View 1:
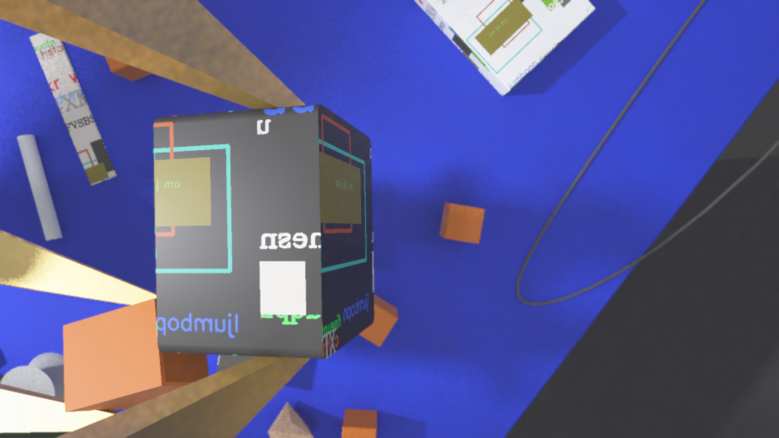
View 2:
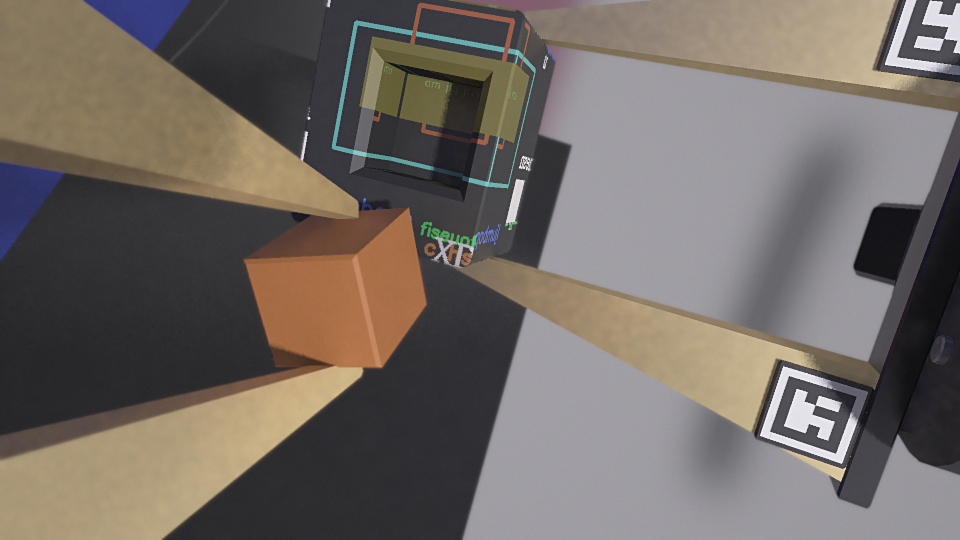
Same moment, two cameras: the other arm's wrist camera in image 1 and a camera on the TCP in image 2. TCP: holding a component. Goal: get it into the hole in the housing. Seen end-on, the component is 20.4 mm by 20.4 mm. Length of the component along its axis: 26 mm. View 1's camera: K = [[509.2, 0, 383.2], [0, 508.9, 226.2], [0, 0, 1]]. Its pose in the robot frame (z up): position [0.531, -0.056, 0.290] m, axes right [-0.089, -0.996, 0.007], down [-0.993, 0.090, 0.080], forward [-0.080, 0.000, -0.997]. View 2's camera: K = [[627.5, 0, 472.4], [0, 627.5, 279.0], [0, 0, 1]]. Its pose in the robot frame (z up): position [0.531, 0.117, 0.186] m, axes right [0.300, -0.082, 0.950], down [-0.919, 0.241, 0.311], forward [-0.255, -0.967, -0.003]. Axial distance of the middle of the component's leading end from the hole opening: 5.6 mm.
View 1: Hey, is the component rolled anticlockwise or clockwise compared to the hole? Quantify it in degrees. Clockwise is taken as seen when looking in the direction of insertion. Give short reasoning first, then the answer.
Across its leading end, its midline runs from (181, 306) to (189, 382)
Matched to the hole, that would run from (175, 306) to (195, 380)
So it's rolled about 17° anticlockwise
=> 17° anticlockwise
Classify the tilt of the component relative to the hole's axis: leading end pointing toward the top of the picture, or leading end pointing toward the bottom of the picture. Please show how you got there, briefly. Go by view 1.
Leading end at (185, 343)
20 mm back along its center line: (114, 363)
If it were straight, that would be at (116, 341)
The difference has a component of 22.2 px toward the bottom of the picture
At about 4.0 px/mm, that's 22.2 / 4.0 = 5.6 mm
Its tail end leans asin(5.6 / 20) = 16° that way, so its leading end points toward the top of the picture
=> Up
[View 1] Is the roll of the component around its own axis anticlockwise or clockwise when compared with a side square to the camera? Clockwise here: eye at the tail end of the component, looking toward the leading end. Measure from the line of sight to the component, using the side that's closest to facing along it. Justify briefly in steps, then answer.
Across its leading end, its midline runs from (181, 306) to (189, 382)
Square to the camera, that would run from (176, 306) to (194, 381)
So it's rolled about 14° anticlockwise
=> Anticlockwise
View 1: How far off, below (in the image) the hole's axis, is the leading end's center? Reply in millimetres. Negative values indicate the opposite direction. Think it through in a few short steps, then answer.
Leading end at (185, 343), hole at (199, 230)
Gap along the axis ≈ 5.6 mm
Pushed straight in, it lands at (205, 344)
Its miss has a component of 113.3 px toward the bottom of the picture
Scale that way ≈ 4.11 px/mm
Offset = 113.3 / 4.11 = 27.6 mm
=> 27.6
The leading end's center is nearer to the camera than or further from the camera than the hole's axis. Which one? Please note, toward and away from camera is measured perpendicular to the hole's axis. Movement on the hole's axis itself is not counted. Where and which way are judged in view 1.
Further
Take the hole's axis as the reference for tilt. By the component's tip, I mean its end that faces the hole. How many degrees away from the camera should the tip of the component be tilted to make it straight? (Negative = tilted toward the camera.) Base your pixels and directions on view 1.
-4°
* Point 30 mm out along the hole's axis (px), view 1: (95, 233)
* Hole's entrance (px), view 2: (418, 124)
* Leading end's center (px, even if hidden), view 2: (371, 258)
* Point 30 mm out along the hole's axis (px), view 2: (348, 102)
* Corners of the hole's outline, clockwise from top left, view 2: (379, 59), (481, 79), (456, 190), (359, 166)
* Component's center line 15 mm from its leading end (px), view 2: (339, 288)
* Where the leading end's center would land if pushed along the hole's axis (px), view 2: (383, 256)
